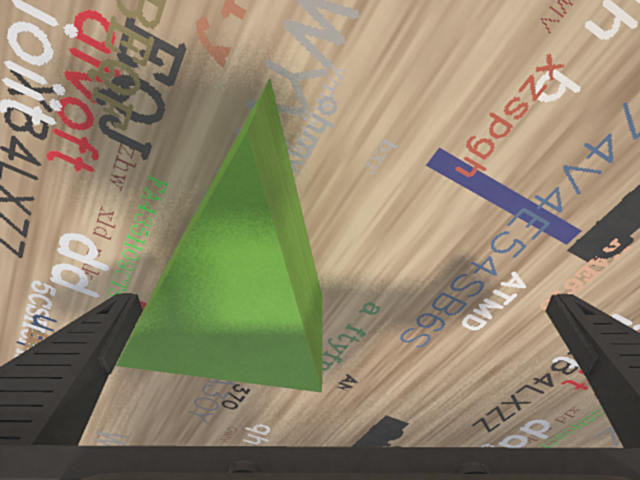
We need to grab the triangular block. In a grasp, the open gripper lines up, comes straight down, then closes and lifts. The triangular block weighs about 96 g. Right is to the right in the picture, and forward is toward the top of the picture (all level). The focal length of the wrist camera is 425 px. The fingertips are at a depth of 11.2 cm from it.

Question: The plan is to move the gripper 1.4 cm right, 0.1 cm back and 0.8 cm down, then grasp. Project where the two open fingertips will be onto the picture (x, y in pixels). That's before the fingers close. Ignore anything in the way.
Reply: [201, 283] and [584, 284]

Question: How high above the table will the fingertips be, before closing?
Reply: 3.4 cm

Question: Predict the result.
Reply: A finger hits the triangular block on the way in.

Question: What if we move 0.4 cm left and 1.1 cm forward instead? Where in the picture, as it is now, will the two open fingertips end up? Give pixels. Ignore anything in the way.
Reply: [112, 267] and [544, 267]

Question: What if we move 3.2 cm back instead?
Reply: [165, 378] and [516, 379]
